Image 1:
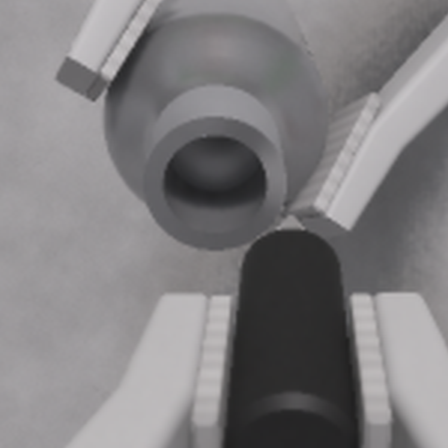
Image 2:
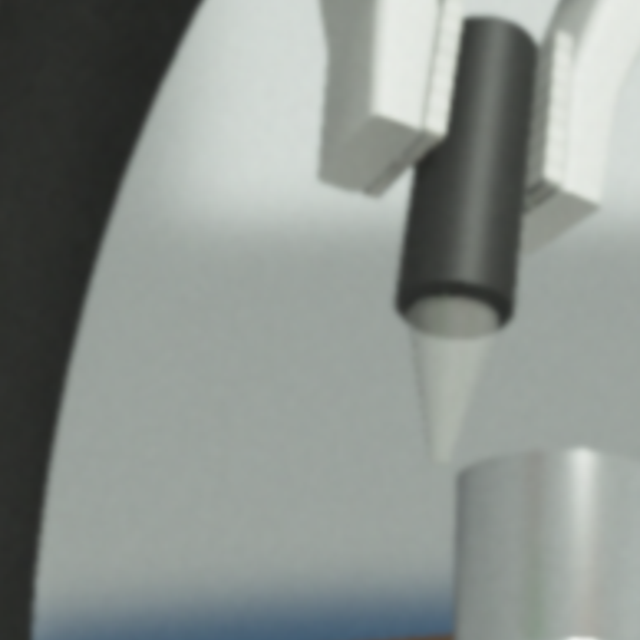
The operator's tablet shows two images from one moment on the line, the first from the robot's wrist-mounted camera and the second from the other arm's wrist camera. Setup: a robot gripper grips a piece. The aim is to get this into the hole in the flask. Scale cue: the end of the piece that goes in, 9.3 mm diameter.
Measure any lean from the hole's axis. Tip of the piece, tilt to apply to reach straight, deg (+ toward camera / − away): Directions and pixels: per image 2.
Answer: -2°

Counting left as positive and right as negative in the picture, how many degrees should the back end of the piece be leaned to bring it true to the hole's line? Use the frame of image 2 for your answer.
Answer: 3°

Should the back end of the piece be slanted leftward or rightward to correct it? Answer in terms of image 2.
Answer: It should be slanted leftward.

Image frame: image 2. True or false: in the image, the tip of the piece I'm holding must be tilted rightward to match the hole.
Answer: True

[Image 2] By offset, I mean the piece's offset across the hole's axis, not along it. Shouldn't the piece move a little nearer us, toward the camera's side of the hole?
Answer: No

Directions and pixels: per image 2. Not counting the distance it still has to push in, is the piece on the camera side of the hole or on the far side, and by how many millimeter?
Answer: On the camera side, 1.1 mm.

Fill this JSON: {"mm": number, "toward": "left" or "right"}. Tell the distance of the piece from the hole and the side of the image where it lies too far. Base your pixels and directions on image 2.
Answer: {"mm": 11.6, "toward": "left"}

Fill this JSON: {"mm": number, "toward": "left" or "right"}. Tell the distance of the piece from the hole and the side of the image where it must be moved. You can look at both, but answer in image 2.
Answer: {"mm": 11.6, "toward": "right"}
